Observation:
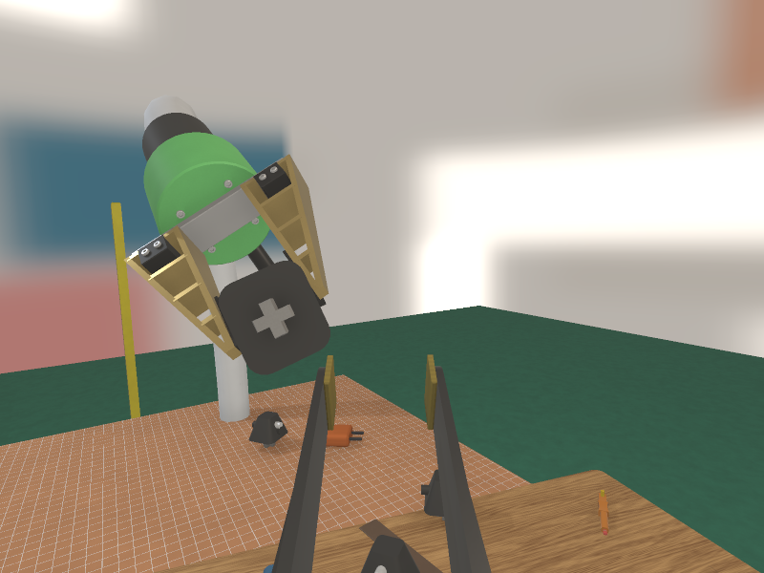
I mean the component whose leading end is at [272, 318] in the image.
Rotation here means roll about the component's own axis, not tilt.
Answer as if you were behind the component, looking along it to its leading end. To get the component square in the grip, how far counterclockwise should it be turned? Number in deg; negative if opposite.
-10
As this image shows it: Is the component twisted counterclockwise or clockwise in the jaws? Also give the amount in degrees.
clockwise, 10°
